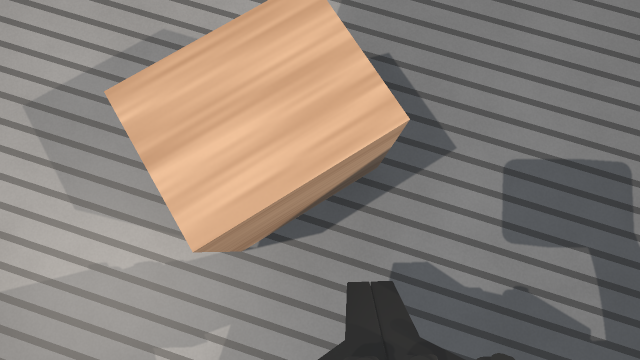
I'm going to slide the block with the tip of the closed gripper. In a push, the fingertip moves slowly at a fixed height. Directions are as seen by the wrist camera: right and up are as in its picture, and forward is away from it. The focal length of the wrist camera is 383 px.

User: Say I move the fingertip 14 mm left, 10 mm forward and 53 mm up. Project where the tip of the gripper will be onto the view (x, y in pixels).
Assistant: (318, 108)

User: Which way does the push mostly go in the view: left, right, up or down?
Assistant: up

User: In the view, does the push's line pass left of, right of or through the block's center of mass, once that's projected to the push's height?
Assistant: Right of it

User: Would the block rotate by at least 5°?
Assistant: Yes
